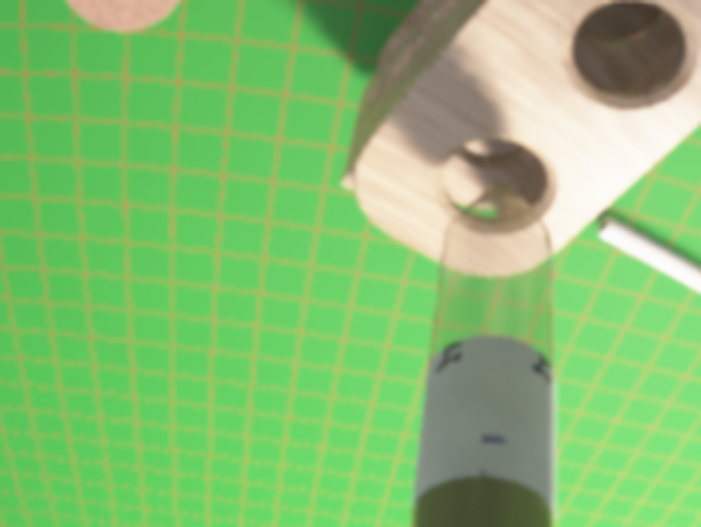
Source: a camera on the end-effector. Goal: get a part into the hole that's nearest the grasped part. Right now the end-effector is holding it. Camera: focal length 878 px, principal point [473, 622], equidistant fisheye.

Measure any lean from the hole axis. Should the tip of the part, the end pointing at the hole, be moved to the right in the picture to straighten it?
No

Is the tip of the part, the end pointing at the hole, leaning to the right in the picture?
Yes
